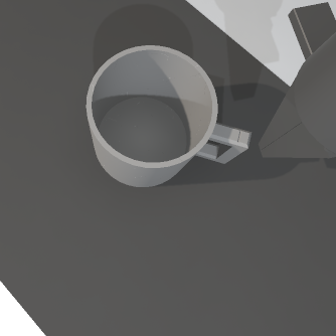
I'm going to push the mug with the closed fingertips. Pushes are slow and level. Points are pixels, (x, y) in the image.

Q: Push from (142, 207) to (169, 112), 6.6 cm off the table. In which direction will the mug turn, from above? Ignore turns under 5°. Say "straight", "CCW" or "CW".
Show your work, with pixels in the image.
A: In the image, it goes mostly up.
The center of mass is at (152, 129). Projected to the push's height, it's at (157, 115).
The push's line passes right of the center of mass.
Pushing up, right of the center of mass, turns it counterclockwise.
Answer: CCW
